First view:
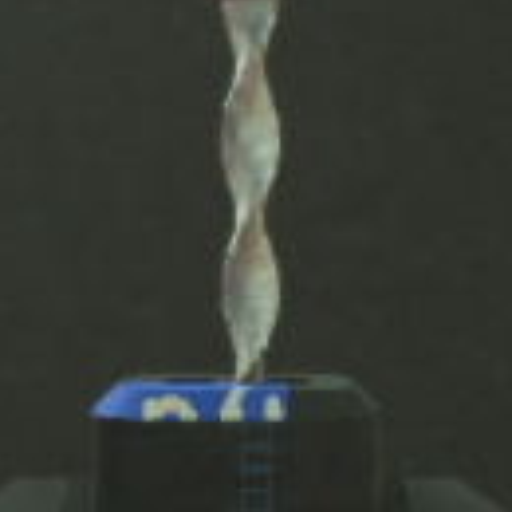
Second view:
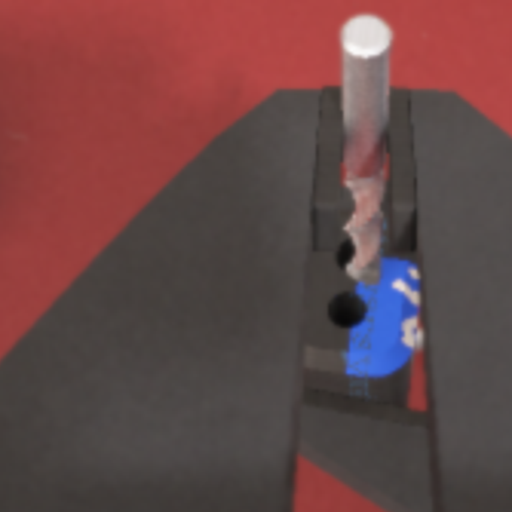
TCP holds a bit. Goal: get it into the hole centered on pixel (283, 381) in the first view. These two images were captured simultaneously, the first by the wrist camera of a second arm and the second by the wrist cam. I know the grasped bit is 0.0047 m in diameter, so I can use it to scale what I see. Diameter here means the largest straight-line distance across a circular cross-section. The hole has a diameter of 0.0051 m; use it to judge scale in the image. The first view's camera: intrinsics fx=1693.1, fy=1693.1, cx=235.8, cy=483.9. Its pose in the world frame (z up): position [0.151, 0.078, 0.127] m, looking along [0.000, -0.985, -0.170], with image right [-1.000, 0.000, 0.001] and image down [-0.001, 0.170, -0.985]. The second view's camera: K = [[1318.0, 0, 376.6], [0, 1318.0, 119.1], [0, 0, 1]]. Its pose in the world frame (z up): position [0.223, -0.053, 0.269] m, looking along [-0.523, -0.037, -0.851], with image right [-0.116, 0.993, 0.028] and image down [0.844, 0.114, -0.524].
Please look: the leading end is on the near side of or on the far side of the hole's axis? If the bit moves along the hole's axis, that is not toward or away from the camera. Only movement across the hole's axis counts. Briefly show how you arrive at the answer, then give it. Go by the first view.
The first view: leading end at (250, 381), hole at (283, 381)
The second view: leading end at (363, 275), hole at (354, 255)
Let g be the gap along the axis, d the offset away from the first view's camera, and s the offset to the right in the first view
s ≈ -2.8 mm
In the first view it looks 0.0 mm out along the axis: 1.0 g + 0.09 d = 0.0
In the second view it looks 1.2 mm across the axis (right is positive): -0.99 d + 0.15 s = 1.2
Solving: g = 0.1 mm, d = -1.6 mm
Answer: Near side
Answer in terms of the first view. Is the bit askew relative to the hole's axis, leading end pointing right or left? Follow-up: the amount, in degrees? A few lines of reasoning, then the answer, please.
Leading end at (250, 381)
20 mm back along its center line: (250, 130)
If it were straight, that would be at (250, 130)
The difference has a component of 0.0 px left
At about 12.57 px/mm, that's 0.0 / 12.57 = 0.0 mm
Its rear end leans asin(0.0 / 20) = 0° that way
Answer: 0 degrees
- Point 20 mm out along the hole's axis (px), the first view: (284, 133)
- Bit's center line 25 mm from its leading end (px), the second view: (364, 183)
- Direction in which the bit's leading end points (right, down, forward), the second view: [-0.01, 0.52, 0.85]
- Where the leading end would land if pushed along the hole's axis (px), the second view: (363, 276)
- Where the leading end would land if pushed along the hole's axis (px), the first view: (250, 383)
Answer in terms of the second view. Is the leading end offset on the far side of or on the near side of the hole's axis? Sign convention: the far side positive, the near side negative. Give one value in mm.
-3.0
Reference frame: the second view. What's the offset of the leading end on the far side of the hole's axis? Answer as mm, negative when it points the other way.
-3.0
